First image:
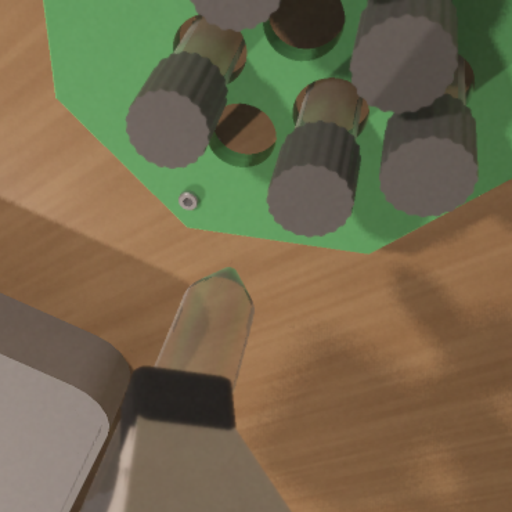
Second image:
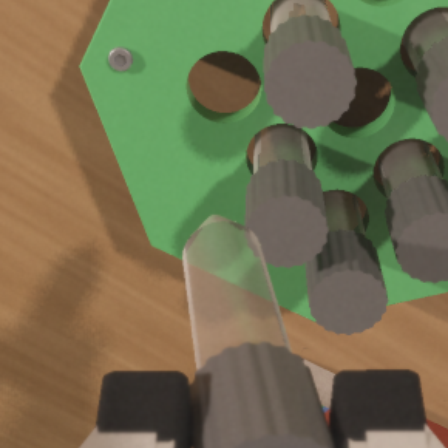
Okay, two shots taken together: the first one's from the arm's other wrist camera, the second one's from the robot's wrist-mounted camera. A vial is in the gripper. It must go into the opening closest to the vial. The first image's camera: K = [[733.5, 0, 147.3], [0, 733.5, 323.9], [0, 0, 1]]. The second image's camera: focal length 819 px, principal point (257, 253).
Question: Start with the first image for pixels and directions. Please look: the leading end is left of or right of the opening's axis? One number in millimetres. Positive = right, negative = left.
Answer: +7
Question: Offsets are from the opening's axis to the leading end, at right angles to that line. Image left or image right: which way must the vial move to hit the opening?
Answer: Image left
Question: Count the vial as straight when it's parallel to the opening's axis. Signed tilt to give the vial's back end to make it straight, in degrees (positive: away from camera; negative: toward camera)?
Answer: +8°
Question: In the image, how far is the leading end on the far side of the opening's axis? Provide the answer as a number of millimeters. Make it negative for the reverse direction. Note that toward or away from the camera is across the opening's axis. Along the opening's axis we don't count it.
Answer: 0
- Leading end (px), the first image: (229, 274)
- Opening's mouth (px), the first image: (241, 136)
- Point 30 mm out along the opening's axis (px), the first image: (207, 221)
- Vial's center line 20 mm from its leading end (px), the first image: (205, 346)
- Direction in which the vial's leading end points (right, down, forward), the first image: [0.26, -0.57, 0.78]
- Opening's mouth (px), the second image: (223, 87)
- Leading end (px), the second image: (215, 222)
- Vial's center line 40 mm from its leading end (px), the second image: (251, 392)
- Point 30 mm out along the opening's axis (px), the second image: (217, 153)
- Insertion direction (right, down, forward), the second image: [0.00, -0.52, 0.85]
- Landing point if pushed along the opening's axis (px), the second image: (224, 120)
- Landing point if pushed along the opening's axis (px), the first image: (271, 147)
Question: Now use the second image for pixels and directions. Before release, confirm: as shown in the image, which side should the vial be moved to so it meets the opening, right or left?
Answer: Left
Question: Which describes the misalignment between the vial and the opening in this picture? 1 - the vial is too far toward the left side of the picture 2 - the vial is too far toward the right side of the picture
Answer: 2
